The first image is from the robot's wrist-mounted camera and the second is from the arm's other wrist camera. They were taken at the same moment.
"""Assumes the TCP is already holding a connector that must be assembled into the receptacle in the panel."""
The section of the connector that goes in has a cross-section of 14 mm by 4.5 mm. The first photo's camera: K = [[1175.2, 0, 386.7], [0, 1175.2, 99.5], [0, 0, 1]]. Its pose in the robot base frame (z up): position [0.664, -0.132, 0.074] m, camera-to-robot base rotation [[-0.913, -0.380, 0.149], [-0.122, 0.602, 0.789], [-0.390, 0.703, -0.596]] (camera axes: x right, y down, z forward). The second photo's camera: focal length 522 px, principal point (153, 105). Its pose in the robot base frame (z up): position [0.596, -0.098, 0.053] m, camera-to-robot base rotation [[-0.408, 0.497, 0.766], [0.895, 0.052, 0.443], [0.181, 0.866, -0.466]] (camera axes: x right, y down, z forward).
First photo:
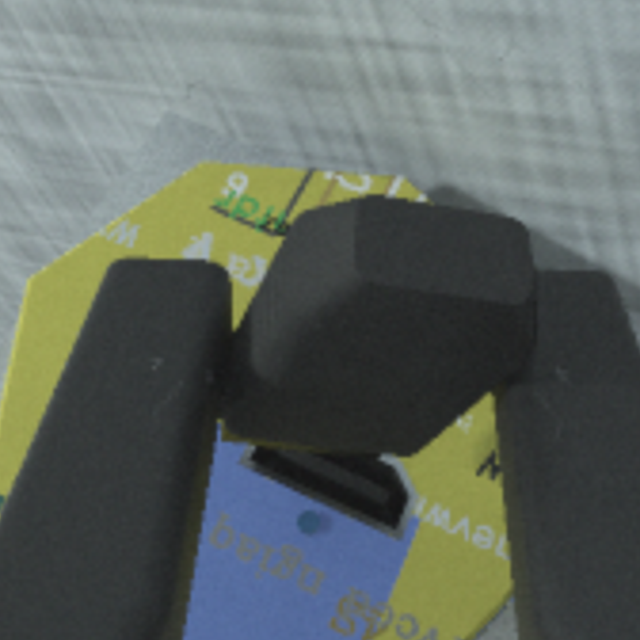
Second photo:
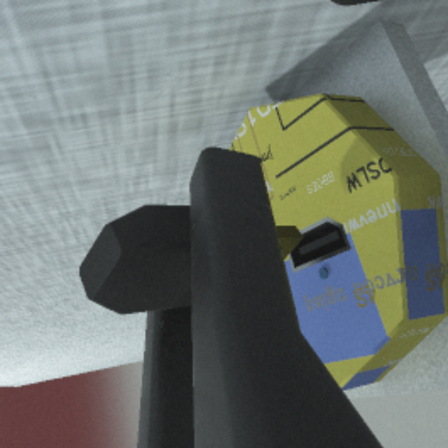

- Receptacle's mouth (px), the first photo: (333, 468)
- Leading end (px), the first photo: (301, 425)
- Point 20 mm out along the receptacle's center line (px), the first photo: (355, 378)
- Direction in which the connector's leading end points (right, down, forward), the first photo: [-0.29, 0.51, 0.81]
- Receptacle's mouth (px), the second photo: (314, 243)
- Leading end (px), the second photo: (276, 252)
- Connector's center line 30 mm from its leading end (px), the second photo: (147, 259)
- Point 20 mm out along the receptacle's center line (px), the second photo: (226, 251)
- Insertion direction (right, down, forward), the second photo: [0.89, 0.05, 0.44]
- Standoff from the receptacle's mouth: 6 mm
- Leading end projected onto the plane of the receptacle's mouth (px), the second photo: (302, 249)
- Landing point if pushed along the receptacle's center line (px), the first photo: (296, 452)

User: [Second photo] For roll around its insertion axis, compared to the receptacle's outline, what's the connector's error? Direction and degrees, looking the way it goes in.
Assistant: Counterclockwise 22°

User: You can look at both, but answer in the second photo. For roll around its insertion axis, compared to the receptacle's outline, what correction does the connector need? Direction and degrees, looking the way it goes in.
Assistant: Clockwise 22°

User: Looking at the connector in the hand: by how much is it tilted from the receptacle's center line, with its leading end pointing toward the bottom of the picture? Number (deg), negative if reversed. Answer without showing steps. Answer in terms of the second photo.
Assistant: +1

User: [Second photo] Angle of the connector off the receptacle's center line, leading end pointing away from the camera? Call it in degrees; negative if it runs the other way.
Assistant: +11

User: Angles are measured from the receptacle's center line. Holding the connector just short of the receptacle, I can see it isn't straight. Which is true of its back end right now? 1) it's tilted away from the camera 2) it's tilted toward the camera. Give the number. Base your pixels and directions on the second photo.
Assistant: 2

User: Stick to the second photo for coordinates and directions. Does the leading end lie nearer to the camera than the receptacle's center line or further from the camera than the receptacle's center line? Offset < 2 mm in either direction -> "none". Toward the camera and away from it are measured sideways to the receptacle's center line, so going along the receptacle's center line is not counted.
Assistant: Further

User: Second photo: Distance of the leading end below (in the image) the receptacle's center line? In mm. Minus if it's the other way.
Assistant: +1

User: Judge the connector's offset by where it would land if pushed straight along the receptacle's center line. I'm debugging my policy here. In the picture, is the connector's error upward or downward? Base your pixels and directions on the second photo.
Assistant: Downward
